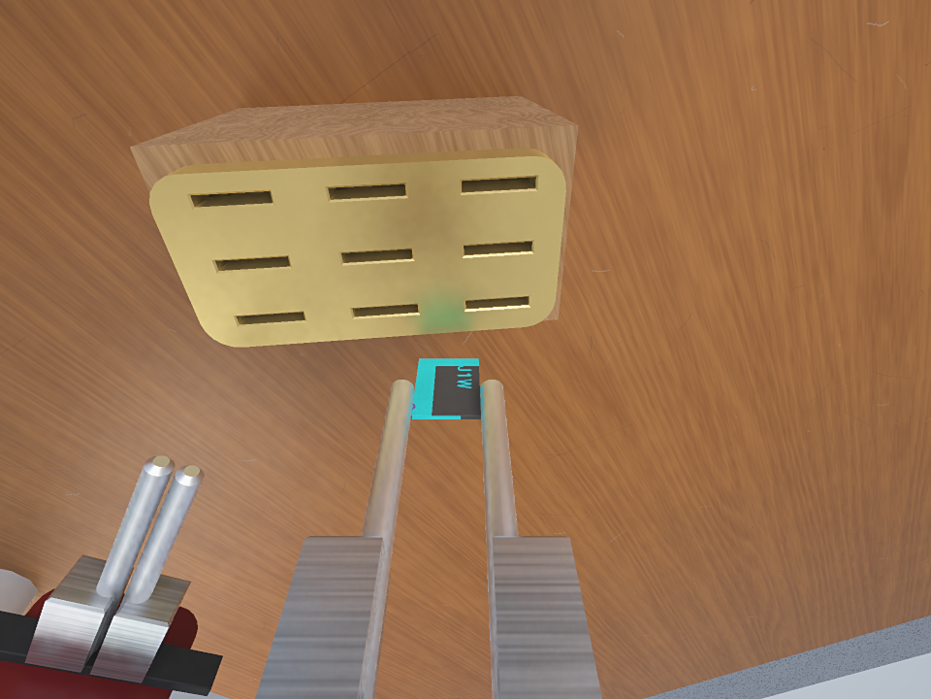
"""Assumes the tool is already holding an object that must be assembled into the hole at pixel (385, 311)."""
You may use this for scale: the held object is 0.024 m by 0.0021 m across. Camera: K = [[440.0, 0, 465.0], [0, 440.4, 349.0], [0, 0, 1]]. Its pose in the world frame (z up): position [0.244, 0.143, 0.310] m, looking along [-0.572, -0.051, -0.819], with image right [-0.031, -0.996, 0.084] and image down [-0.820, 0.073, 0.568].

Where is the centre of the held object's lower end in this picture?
x=449, y=360
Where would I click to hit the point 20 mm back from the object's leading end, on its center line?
x=447, y=393
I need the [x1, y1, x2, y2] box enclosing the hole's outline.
[352, 304, 418, 317]
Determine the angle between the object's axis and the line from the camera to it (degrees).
38
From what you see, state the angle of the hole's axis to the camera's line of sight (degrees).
30
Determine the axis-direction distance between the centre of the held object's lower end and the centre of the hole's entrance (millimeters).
11.4
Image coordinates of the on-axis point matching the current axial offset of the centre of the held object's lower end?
x=383, y=326
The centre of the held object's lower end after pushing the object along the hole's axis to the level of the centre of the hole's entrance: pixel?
x=447, y=344
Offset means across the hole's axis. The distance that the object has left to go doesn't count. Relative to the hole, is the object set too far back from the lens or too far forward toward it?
Too far back from the lens, 15.6 mm.
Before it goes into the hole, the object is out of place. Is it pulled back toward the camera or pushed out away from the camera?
Pushed out
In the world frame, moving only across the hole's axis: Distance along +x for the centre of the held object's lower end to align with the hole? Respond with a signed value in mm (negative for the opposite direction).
18.1
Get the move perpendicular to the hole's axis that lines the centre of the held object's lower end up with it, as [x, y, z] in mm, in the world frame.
[18.1, 23.8, 0.0]
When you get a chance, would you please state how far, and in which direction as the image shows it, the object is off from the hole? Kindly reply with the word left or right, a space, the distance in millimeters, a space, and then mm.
right 25.5 mm
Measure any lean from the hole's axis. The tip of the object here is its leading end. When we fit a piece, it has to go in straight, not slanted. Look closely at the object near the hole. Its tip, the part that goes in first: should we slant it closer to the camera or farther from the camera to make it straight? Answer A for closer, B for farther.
B
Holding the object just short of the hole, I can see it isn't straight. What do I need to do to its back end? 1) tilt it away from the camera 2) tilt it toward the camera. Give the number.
2
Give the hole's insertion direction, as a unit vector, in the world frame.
[0.00, 0.00, -1.00]
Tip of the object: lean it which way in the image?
Left
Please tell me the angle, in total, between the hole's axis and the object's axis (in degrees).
5
